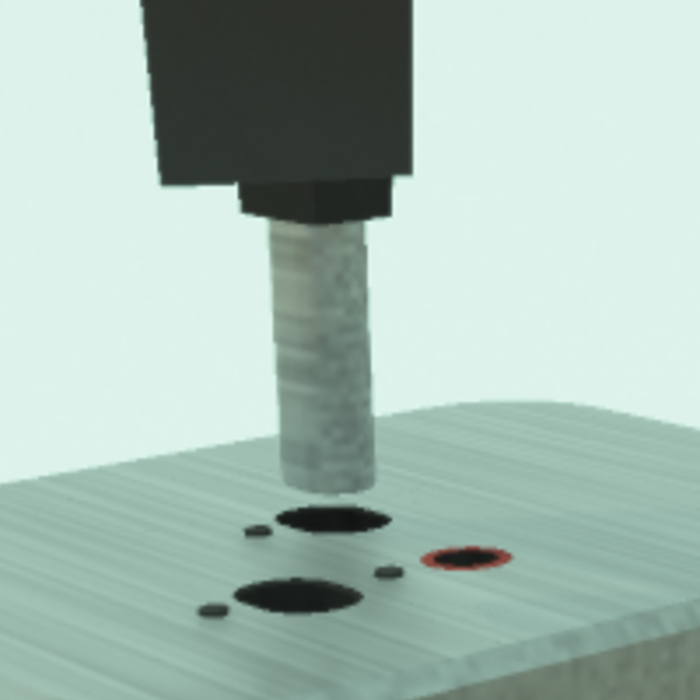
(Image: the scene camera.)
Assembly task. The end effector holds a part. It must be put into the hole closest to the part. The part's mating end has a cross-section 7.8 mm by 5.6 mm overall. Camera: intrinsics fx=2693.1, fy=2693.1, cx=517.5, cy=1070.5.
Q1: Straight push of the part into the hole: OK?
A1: Yes. It's lined up and straight, so guide it straight in.
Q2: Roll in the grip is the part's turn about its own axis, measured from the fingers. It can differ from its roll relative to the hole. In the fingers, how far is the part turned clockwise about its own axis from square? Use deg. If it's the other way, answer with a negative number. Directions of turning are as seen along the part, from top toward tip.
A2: -31
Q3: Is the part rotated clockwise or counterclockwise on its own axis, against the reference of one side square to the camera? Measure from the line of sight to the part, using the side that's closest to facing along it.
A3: counterclockwise
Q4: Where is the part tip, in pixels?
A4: (328, 483)
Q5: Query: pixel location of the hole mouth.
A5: (332, 519)
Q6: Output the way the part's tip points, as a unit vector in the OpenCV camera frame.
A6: [0.02, 0.91, 0.42]
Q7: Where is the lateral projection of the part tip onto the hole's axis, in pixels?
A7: (330, 484)
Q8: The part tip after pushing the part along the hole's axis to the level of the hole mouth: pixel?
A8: (330, 518)
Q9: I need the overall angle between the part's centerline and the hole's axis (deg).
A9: 1 degree
